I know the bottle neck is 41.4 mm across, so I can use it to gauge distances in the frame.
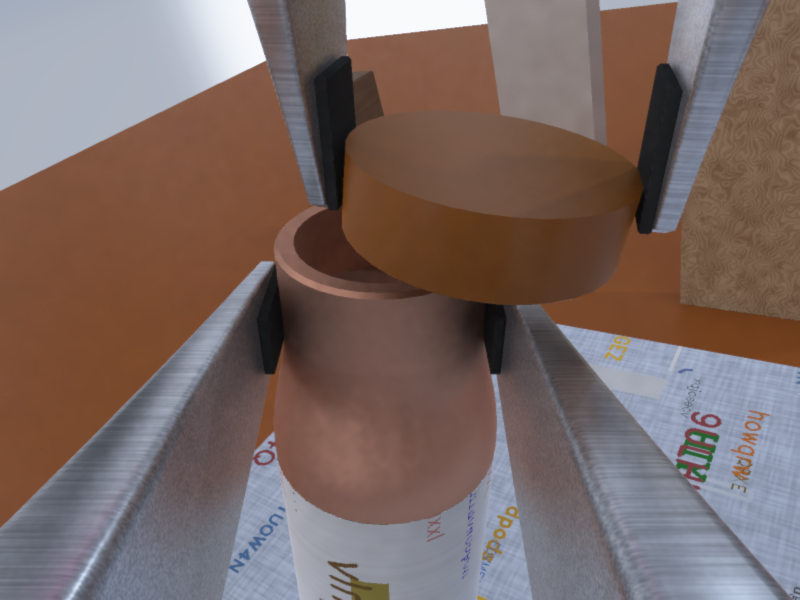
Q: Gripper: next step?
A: Tilt the grasped cap's tail end 5.3° left, pivoting on its leading end. Move the grasped cap 17.4 mm left and 9.6 mm to the far side. Then push it straight on.
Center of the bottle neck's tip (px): (382, 236)
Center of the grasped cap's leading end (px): (479, 230)
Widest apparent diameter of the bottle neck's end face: 209 px
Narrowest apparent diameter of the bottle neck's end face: 99 px
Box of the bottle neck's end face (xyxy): [278, 193, 486, 292]
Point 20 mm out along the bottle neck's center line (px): (380, 134)
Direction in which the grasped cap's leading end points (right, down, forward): [-0.09, 0.84, 0.54]
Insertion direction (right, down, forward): [0.00, 0.83, 0.56]
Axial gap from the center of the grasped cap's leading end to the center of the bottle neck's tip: 6.7 mm
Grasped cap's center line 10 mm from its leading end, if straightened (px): (483, 175)
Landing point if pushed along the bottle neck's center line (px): (476, 263)
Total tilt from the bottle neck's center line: 5.5°
